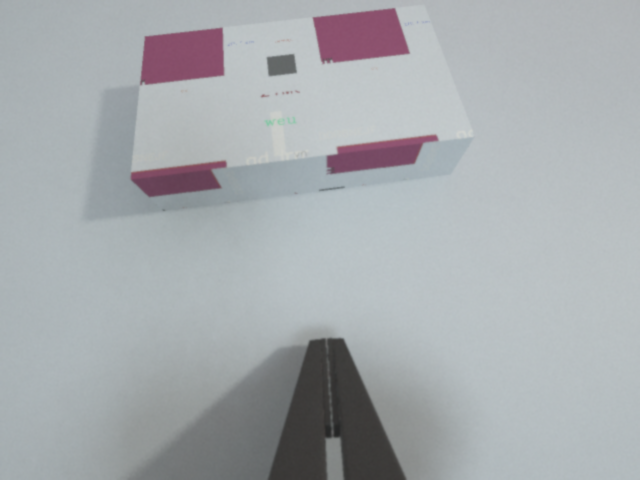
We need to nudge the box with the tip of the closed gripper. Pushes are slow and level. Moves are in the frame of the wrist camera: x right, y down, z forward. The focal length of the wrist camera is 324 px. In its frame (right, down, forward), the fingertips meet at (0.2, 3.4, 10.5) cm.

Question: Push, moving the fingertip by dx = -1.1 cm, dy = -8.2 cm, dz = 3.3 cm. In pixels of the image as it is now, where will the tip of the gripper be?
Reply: (298, 126)

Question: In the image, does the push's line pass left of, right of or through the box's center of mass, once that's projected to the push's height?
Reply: Through it

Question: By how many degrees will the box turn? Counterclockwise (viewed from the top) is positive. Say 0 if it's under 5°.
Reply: 0

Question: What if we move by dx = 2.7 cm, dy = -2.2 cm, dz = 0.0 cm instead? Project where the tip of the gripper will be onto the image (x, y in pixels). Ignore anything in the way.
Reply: (410, 277)

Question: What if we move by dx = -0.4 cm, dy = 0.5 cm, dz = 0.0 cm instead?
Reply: (314, 359)
